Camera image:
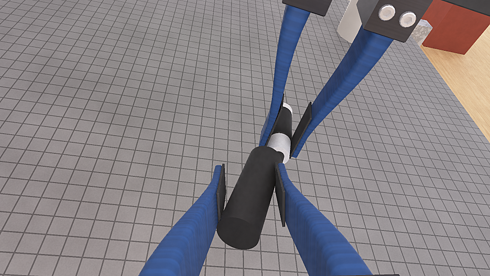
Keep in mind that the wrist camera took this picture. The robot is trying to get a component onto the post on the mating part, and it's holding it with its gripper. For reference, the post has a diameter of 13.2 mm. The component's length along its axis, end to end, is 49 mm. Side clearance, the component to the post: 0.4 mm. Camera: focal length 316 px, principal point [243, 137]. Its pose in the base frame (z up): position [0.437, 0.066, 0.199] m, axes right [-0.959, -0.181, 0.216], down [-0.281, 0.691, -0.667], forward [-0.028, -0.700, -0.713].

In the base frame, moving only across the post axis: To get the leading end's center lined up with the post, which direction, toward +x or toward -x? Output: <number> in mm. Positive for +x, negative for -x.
-7.6
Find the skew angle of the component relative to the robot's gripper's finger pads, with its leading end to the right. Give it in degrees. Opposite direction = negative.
16
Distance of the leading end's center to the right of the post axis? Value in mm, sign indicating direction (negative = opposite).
-6.3
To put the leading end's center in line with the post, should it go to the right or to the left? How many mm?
Right, 6.3 mm
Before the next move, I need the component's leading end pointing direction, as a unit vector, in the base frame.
[-0.14, -0.97, -0.19]
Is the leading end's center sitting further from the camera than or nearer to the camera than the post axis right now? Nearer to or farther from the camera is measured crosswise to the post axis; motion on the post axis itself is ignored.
Nearer
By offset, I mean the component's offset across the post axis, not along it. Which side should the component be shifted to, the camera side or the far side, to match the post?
The far side, 6.3 mm.
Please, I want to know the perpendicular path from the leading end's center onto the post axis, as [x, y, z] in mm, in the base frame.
[-7.6, 1.0, -4.6]
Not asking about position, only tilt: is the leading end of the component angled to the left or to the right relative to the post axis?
Right
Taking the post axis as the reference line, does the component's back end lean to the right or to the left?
Left
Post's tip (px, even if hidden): [277, 166]
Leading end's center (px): [265, 159]
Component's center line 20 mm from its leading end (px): [255, 184]
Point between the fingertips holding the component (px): [250, 177]
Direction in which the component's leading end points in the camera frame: [0.27, -0.50, 0.82]
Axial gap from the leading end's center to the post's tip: 4.0 mm
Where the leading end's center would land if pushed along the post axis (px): [266, 154]
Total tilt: 8°
